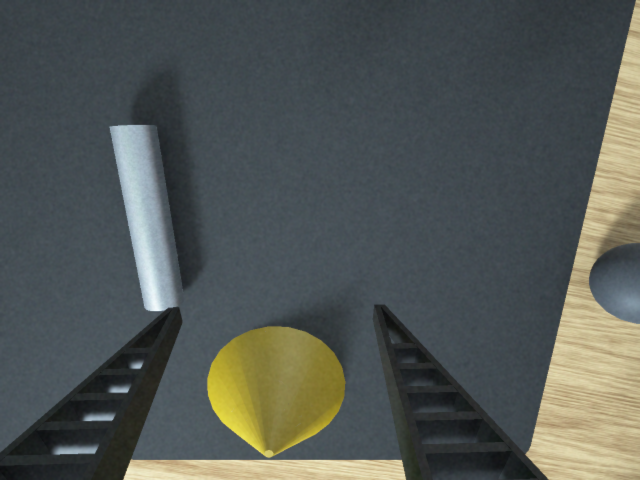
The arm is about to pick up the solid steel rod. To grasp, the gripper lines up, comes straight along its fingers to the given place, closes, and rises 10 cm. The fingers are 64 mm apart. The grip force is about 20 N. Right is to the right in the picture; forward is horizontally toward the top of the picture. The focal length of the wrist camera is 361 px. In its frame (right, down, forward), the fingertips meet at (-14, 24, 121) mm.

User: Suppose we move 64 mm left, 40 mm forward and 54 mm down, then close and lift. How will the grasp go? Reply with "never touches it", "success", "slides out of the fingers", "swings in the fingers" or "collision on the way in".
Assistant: success
